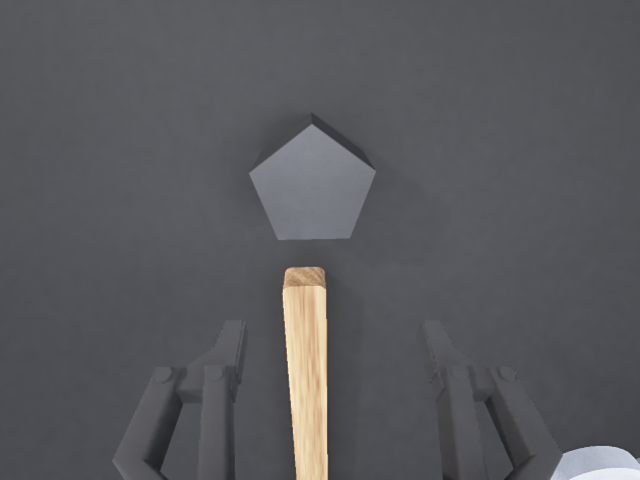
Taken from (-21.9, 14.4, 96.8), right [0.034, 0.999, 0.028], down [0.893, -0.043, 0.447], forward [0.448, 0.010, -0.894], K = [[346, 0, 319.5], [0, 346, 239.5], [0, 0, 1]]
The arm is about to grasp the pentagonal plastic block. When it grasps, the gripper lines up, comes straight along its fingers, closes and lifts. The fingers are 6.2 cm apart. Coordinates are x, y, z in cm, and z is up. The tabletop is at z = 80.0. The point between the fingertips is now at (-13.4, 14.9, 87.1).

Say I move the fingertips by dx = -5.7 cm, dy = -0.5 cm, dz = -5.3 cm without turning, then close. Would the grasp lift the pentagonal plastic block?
Yes
